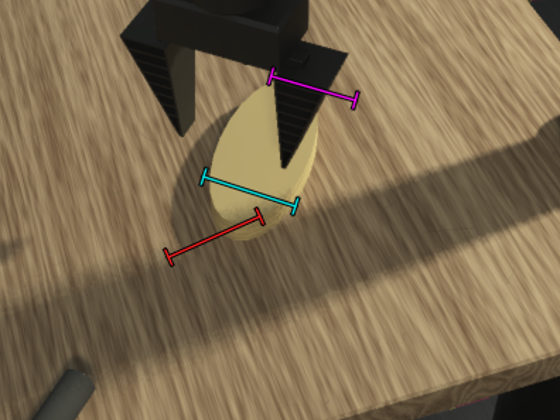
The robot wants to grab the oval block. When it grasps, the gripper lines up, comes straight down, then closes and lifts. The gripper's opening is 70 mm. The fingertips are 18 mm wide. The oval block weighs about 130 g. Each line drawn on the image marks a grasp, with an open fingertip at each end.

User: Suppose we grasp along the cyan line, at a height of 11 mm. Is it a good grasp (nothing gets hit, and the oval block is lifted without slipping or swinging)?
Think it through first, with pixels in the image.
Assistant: Open fingertips: (203, 176) and (295, 206)
Way in: clear.
The fingers overlap it by 7 mm from their tips.
Width at the pads: 61 mm
Once gripped, the pads press on it about 10° from head-on.
Weight: about 130 g
Center of mass: (265, 154), 38 mm horizontally from the middle of where it's gripped
The pads can hold that.
Answer: Yes.
